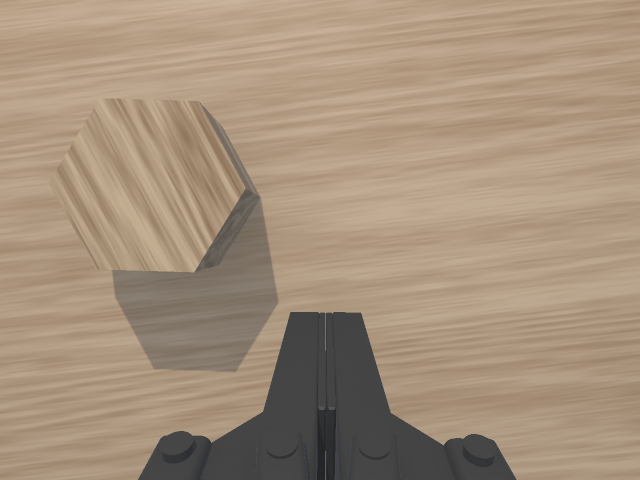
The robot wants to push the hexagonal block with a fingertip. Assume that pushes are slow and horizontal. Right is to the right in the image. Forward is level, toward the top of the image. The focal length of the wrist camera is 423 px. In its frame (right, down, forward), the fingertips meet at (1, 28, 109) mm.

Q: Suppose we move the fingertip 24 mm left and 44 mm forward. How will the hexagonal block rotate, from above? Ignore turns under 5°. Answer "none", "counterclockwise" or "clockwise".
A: counterclockwise

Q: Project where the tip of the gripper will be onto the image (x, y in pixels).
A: (232, 178)

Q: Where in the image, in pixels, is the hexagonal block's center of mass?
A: (166, 190)

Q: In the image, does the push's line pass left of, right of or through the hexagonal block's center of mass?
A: Right of it

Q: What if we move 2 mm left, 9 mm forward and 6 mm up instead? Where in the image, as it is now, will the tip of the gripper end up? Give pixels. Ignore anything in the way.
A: (317, 320)

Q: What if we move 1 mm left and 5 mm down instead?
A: (319, 341)
